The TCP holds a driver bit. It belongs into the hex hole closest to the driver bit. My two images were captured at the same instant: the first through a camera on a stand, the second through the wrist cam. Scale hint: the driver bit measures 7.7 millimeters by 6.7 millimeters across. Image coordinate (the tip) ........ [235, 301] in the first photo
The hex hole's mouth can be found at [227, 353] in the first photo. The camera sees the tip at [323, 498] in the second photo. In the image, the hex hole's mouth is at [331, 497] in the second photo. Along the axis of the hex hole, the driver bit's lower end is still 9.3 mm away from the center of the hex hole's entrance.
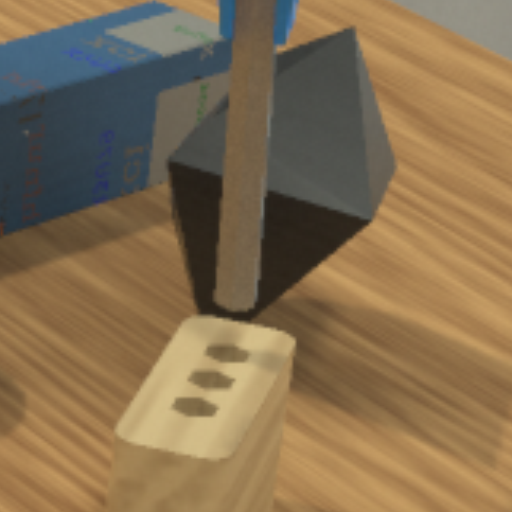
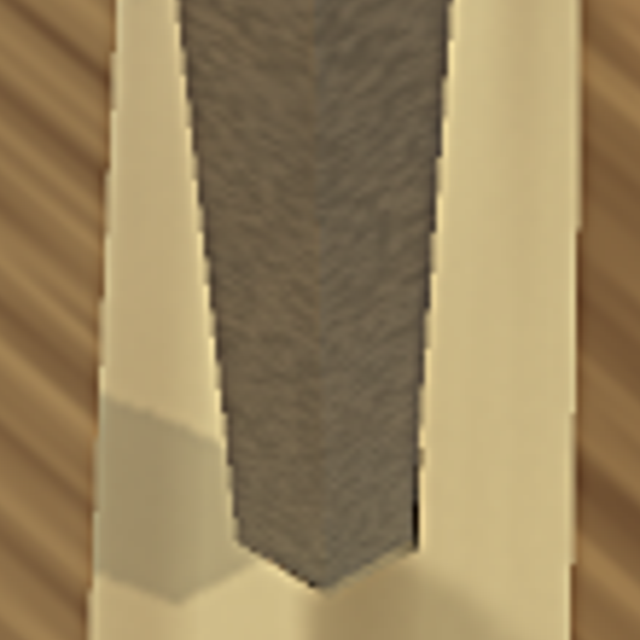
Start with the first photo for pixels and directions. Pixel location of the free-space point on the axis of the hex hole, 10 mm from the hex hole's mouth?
[234, 301]

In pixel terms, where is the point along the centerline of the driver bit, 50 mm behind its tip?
[254, 49]

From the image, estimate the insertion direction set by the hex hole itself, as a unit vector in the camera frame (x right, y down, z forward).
[-0.05, 0.92, 0.40]

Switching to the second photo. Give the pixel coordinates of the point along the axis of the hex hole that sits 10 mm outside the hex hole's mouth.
[323, 451]

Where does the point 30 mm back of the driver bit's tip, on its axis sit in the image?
[317, 146]

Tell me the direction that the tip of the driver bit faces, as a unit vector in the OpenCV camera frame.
[-0.01, 0.16, 0.99]

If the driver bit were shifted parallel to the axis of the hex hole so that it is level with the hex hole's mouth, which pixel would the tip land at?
[330, 536]

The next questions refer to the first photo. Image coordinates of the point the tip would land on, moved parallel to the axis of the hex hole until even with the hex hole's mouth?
[229, 349]

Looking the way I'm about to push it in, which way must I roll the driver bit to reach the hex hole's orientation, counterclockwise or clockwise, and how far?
Clockwise, 3°.

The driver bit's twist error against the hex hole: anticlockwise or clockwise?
The twist error is anticlockwise.

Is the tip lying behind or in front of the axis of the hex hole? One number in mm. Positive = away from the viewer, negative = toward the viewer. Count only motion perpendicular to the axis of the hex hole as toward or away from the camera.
1.7

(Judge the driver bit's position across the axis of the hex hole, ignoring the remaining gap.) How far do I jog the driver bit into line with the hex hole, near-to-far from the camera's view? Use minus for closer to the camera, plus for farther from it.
-1.7 mm

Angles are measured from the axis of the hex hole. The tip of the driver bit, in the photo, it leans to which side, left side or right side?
right

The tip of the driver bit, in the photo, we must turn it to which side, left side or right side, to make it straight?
left

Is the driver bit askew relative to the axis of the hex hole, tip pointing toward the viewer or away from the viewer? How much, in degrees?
away, 9°
